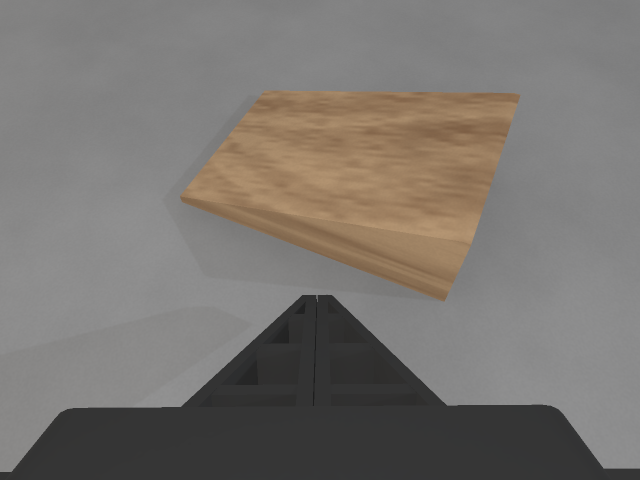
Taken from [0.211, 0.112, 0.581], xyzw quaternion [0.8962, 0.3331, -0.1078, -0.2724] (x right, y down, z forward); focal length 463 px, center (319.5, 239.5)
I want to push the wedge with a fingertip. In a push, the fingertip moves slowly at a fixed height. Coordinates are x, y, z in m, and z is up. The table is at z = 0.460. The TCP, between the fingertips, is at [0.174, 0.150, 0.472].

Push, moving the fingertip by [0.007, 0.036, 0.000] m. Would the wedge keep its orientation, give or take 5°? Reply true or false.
false
